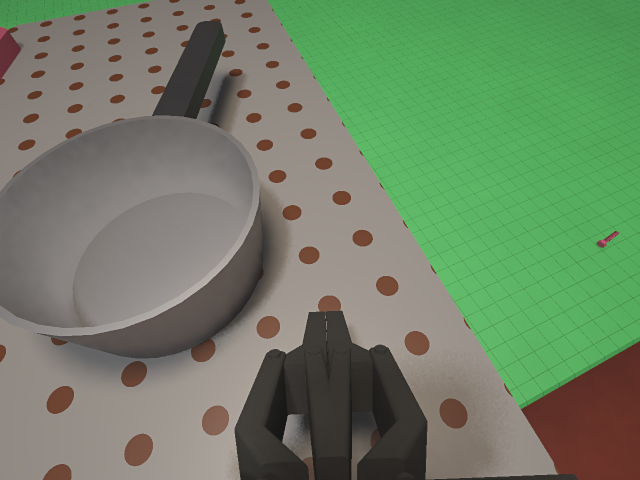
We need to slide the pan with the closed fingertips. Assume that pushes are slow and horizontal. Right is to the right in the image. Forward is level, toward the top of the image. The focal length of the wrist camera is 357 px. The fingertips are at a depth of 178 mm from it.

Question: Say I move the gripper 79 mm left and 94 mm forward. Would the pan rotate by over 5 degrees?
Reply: Yes
